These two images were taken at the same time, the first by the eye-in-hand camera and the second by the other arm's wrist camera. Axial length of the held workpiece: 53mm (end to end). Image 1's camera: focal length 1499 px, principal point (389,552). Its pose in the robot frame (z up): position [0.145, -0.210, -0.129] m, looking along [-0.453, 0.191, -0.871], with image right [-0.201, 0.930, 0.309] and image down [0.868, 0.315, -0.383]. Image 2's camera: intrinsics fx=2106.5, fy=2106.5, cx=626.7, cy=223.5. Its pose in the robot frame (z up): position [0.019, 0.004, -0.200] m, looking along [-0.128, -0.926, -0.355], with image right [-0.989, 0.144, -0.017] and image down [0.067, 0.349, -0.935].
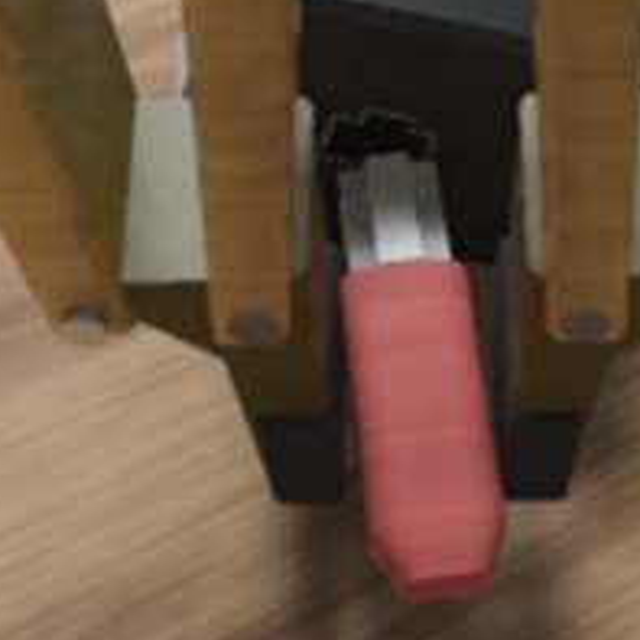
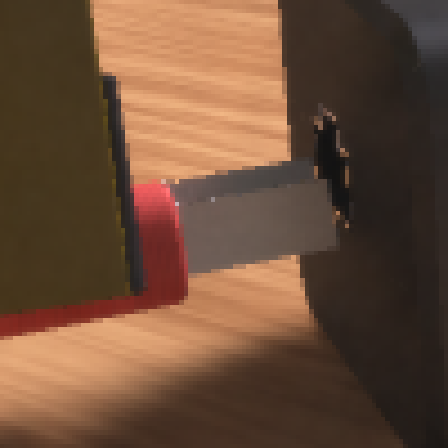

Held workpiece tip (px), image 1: (386,181)
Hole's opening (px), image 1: (376,146)
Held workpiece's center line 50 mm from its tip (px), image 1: (441,559)
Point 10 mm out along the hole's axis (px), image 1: (378,214)
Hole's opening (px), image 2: (332,173)
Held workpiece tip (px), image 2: (316,213)
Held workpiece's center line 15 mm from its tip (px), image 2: (164,242)
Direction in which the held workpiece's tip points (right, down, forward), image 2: [0.88, -0.18, 0.43]
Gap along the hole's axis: 2.4 mm
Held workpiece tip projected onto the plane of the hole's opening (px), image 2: (340,210)
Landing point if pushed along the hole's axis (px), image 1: (385,164)
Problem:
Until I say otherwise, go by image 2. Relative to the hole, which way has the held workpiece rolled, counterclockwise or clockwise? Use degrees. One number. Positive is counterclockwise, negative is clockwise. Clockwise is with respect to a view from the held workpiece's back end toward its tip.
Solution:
19
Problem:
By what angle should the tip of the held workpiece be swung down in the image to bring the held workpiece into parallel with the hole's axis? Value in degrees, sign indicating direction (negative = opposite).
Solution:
2
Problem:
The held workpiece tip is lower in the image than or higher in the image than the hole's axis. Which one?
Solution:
Lower
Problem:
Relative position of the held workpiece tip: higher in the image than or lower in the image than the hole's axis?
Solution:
Lower
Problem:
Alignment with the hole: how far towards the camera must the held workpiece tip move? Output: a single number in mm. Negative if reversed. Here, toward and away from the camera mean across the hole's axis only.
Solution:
-1.0
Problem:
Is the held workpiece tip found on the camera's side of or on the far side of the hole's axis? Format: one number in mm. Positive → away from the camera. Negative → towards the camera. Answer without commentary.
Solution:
-1.0
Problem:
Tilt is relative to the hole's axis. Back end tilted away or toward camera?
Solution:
toward
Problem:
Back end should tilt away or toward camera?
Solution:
away
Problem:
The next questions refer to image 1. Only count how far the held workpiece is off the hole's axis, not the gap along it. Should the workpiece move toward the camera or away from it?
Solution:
toward
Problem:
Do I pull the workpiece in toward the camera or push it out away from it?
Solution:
Pull it in toward the camera, 3.7 mm.
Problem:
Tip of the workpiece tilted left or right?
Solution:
Left
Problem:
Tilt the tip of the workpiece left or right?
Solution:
Right
